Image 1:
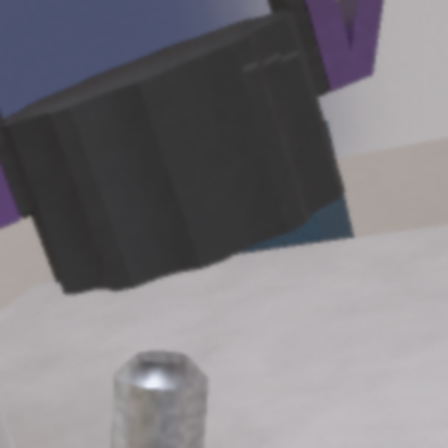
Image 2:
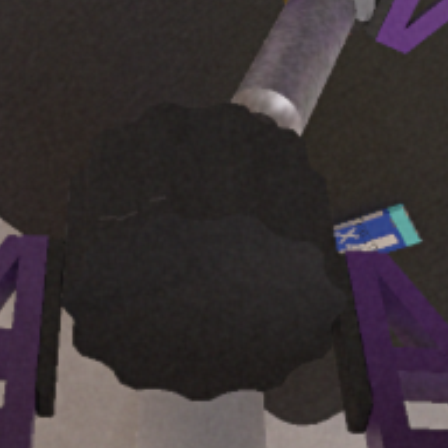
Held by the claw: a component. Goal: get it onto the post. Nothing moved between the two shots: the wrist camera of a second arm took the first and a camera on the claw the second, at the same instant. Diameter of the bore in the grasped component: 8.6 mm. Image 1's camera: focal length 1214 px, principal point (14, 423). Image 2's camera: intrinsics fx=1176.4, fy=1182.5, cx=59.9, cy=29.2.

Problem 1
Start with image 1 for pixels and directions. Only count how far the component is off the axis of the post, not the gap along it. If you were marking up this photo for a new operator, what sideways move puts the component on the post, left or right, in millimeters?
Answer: Left, 2.4 mm
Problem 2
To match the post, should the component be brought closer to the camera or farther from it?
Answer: Closer
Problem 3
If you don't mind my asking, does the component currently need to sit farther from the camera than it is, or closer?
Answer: closer
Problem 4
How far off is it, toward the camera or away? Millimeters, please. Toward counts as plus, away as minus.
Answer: -3.4 mm
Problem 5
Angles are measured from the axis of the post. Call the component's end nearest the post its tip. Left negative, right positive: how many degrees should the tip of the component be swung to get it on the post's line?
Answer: -21°
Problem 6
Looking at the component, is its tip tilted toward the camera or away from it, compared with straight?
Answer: away
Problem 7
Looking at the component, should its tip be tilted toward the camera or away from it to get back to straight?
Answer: toward
